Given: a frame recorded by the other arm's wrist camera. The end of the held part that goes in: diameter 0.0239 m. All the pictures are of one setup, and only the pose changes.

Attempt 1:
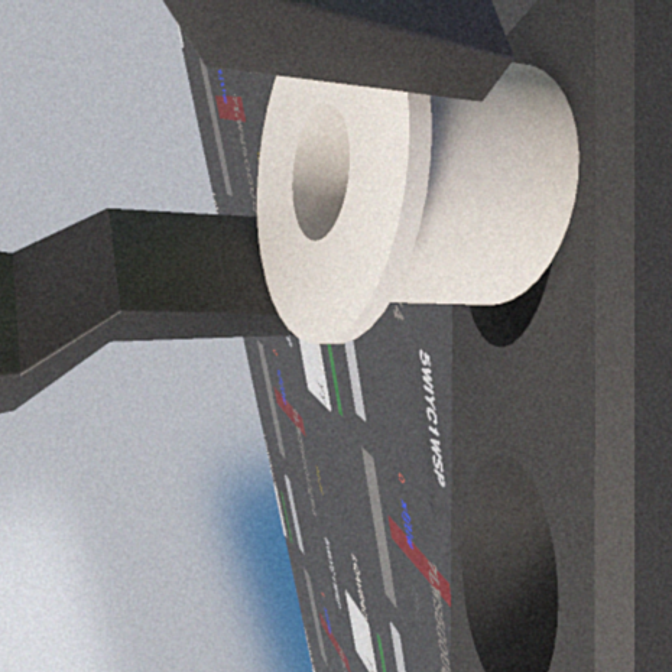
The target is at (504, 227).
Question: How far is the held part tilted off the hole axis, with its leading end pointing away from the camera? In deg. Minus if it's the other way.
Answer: 15.3
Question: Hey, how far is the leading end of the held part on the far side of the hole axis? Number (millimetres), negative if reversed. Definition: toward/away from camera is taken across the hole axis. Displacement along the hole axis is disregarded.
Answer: -5
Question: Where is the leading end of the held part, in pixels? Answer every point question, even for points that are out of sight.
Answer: (495, 187)

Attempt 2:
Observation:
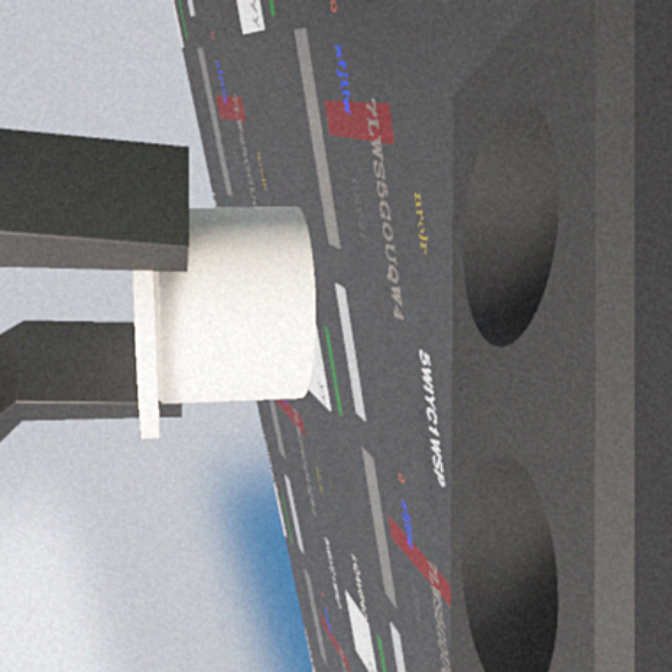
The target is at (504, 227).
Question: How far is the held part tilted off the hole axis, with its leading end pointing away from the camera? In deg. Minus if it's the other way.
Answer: 1.7
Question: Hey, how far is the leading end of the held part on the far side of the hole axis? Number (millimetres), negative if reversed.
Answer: 14
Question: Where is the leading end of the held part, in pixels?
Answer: (296, 303)

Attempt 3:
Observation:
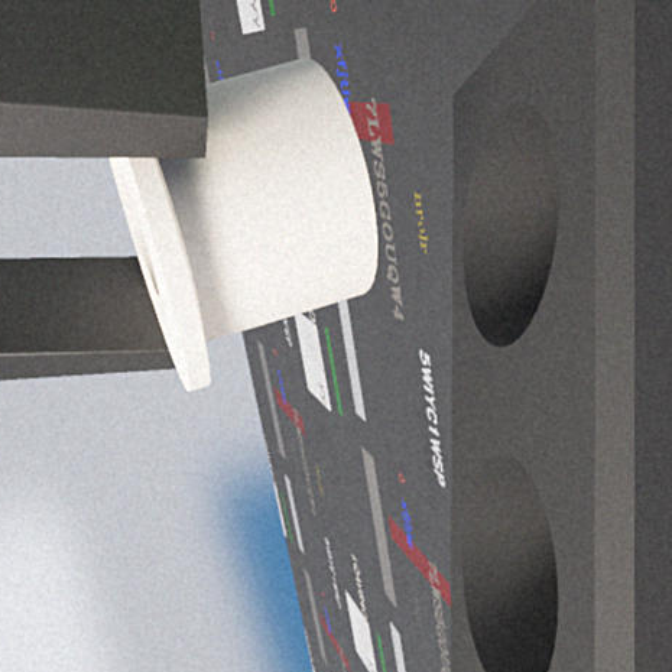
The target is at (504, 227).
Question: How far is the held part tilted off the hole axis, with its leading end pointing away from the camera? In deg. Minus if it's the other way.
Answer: 6.4
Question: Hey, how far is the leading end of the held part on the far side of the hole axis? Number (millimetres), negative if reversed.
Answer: -5
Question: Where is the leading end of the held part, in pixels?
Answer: (329, 180)

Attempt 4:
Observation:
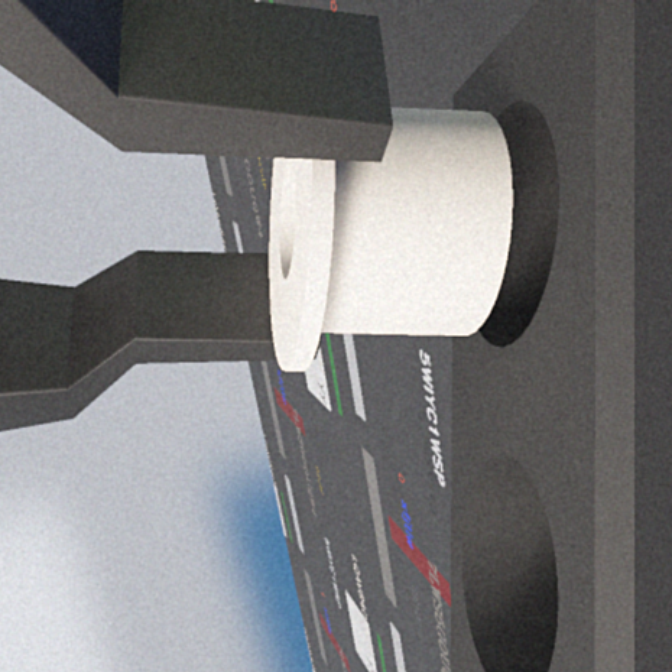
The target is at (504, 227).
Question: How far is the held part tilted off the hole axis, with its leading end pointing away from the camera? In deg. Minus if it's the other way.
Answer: 0.0
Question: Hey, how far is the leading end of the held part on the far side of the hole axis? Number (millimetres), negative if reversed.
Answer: 0
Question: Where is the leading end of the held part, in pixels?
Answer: (468, 226)

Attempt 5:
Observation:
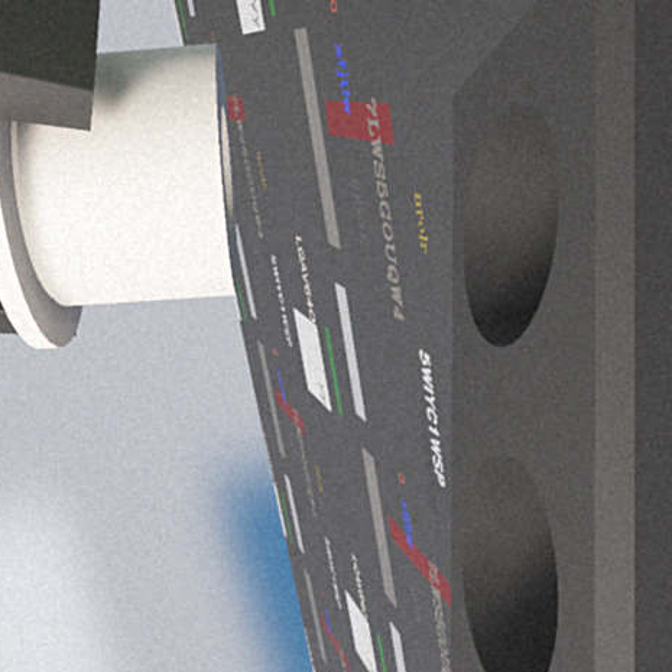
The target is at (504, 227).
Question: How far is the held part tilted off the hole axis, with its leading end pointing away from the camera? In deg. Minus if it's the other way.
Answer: -6.6
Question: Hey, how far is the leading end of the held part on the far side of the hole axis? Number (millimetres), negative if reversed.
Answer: -6
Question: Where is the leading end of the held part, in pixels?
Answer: (227, 173)

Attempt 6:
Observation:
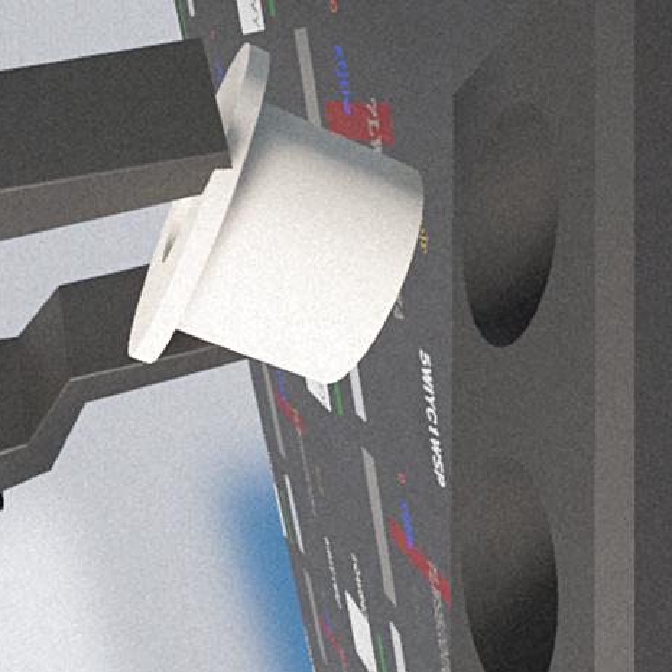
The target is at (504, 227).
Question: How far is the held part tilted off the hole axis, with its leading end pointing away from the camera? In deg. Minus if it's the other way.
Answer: 5.3
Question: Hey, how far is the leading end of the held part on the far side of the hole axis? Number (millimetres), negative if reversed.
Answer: -4
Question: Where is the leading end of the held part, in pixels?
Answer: (362, 276)

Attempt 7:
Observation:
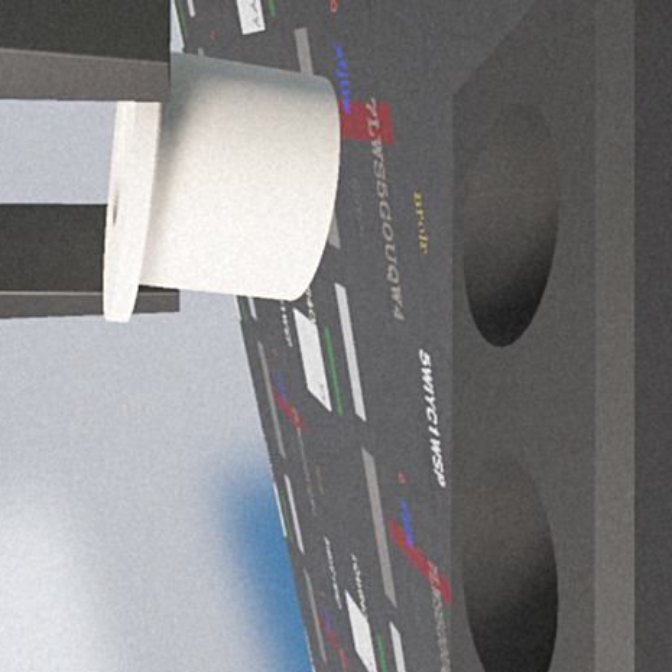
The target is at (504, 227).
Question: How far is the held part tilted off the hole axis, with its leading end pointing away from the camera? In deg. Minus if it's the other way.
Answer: 7.1
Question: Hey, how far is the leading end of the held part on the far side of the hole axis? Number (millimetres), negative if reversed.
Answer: 3
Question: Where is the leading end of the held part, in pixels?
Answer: (302, 191)

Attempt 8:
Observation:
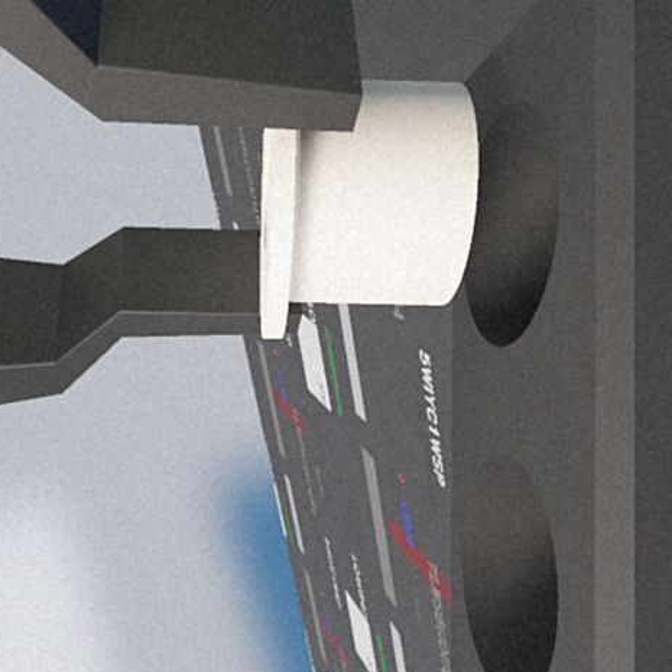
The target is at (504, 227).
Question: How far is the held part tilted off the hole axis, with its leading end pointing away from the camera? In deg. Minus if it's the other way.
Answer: -4.1
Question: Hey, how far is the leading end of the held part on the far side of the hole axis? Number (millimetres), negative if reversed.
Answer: 2
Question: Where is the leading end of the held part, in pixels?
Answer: (446, 196)
